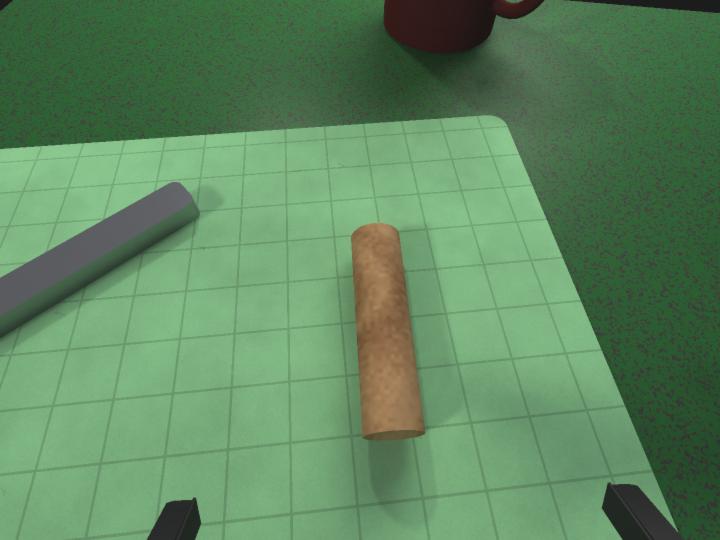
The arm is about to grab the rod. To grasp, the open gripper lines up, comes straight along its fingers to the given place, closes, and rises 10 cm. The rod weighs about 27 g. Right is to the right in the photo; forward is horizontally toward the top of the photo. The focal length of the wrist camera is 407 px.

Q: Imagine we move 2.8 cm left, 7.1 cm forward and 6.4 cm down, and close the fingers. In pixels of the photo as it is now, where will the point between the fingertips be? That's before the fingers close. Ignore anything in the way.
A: (320, 324)

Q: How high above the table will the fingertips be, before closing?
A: 1.2 cm

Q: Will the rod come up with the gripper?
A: Yes

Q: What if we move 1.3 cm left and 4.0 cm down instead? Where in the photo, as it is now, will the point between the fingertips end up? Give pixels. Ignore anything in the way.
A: (350, 504)

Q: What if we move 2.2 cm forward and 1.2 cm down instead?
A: (395, 412)

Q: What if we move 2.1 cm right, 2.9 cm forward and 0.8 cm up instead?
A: (487, 365)
